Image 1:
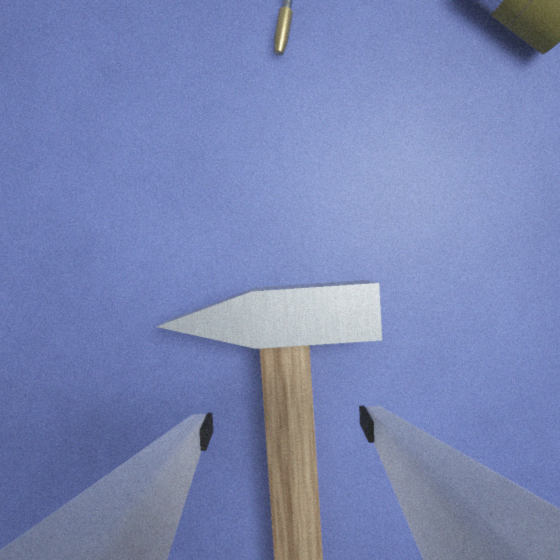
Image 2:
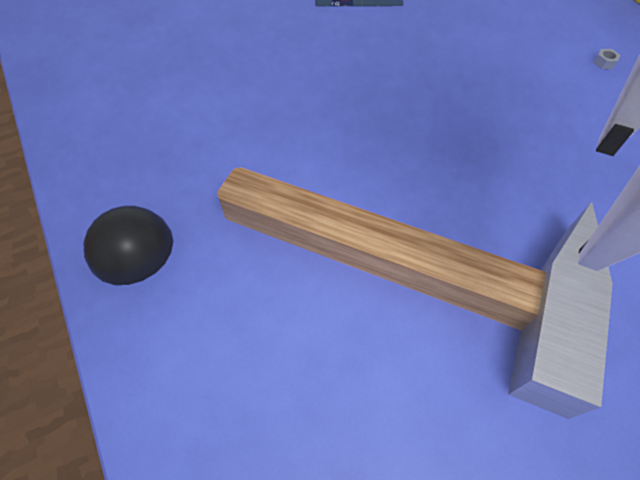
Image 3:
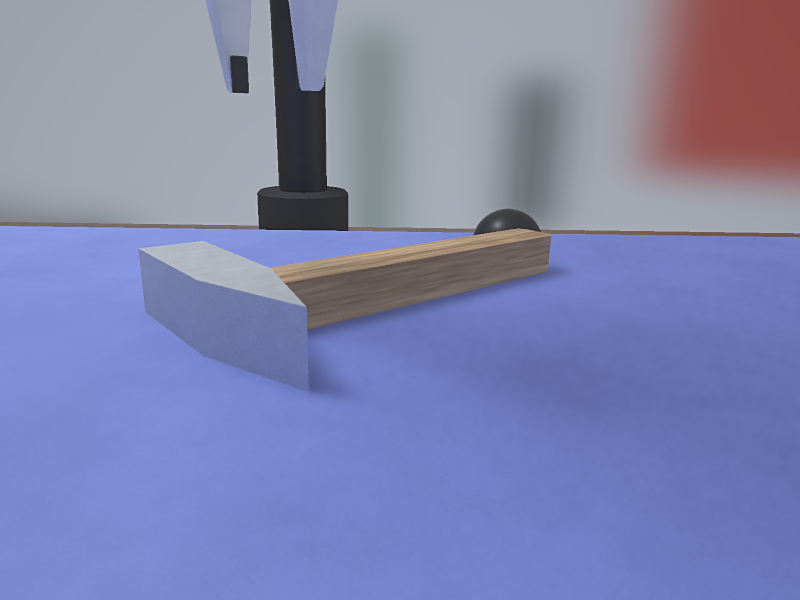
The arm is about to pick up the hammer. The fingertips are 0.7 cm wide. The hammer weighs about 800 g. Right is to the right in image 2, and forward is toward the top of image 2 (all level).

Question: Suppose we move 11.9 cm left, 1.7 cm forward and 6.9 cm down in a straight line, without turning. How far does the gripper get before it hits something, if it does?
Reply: All the way
